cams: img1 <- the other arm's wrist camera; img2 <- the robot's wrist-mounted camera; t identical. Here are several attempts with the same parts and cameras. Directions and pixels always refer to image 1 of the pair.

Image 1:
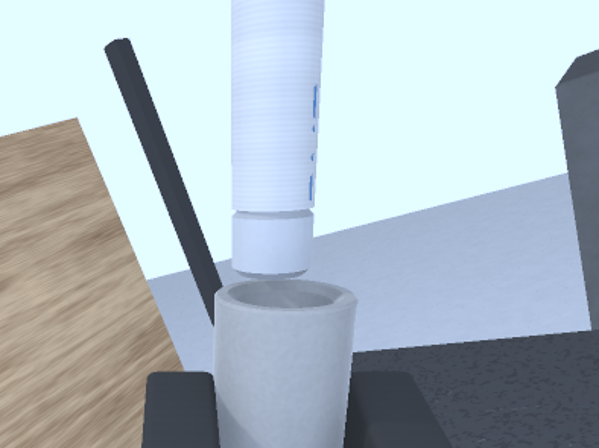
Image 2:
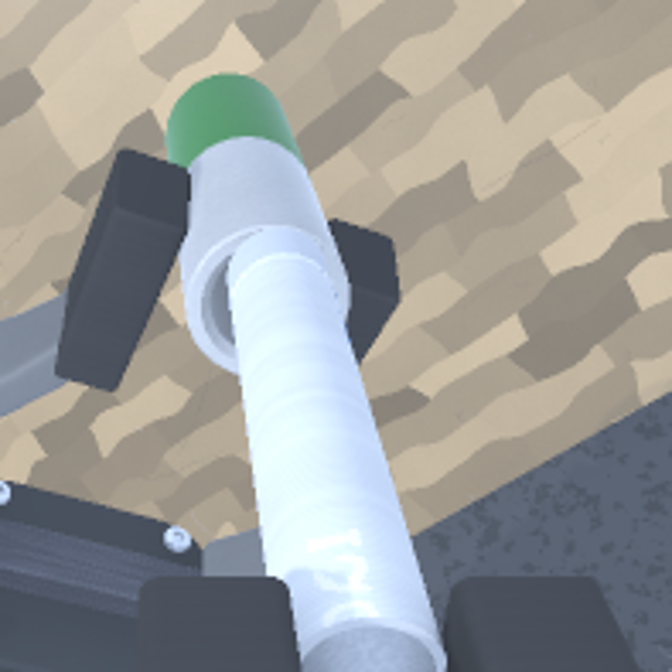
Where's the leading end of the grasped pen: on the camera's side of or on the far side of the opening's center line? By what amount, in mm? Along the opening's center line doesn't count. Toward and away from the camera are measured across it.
Far side, 4.4 mm

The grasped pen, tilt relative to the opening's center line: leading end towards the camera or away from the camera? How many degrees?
Away, 1°

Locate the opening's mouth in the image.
(284, 293)

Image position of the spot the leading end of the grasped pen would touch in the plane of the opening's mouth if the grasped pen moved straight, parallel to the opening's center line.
(270, 285)

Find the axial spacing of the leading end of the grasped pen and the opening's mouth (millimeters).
1.9 mm

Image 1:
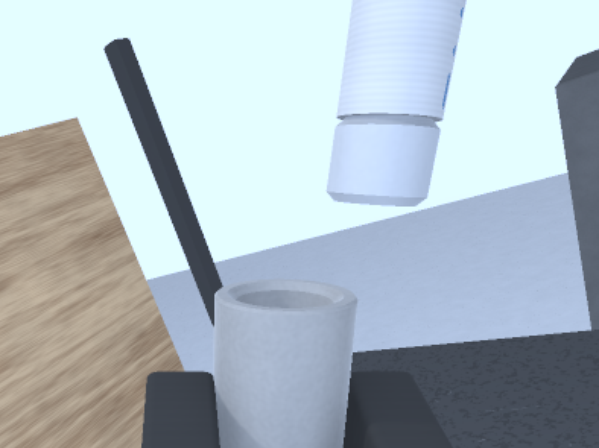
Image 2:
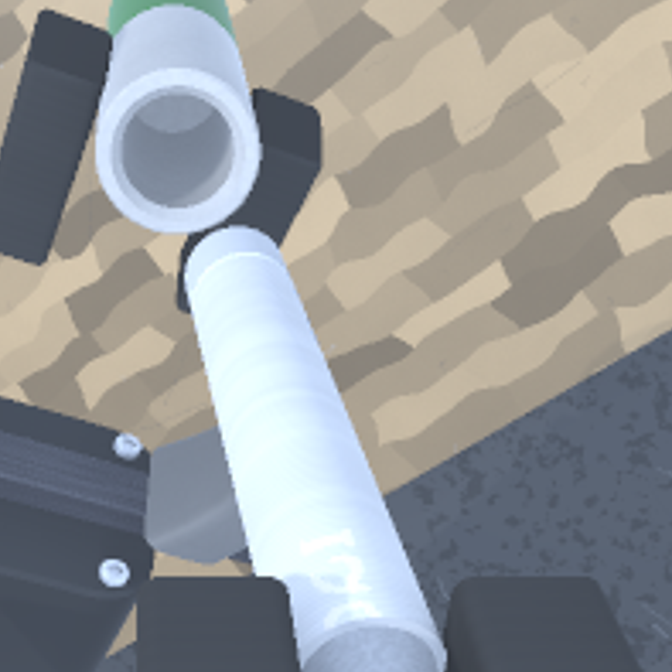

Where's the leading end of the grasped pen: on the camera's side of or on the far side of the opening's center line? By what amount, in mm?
Camera's side, 4.0 mm

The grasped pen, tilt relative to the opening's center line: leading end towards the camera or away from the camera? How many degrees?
Towards, 2°

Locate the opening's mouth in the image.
(284, 293)

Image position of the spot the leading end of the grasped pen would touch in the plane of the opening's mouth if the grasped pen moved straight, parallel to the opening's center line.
(363, 304)

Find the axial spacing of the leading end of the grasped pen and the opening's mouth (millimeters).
11.9 mm
